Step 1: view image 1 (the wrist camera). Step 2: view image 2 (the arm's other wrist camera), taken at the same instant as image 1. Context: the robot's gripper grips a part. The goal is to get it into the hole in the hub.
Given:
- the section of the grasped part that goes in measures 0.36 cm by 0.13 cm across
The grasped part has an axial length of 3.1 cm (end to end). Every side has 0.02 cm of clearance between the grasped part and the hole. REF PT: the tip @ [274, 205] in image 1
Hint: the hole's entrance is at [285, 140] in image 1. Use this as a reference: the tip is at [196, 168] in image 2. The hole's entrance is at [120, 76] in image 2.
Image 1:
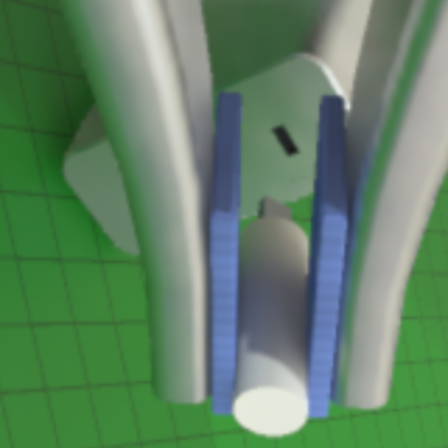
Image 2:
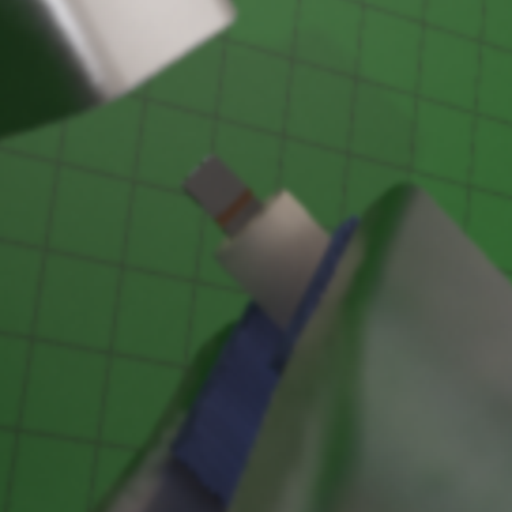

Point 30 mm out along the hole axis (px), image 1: [211, 316]
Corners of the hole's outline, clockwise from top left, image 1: [270, 128], [282, 123], [300, 152], [288, 157]
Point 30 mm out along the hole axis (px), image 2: [298, 398]
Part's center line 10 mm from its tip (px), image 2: [281, 257]
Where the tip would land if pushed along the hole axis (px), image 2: [139, 64]
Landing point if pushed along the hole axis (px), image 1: [296, 152]
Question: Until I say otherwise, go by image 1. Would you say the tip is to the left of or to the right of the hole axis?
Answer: Right
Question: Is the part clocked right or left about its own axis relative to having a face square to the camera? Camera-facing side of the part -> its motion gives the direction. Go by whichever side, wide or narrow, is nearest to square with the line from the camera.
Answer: Right
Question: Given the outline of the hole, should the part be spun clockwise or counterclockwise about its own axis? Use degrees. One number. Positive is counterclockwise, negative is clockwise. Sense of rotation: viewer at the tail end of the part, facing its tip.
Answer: -24
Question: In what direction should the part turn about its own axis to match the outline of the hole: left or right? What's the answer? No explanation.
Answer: Right
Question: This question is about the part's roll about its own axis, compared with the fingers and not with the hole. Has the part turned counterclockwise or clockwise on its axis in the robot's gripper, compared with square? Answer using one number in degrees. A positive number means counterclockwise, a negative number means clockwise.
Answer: -31
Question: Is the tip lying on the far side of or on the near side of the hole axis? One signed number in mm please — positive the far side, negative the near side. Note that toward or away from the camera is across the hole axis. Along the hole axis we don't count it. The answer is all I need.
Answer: 0.9
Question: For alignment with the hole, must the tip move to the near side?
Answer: Yes
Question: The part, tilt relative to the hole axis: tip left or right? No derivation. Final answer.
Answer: Left
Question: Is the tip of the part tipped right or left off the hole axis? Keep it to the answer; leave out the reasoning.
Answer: Left
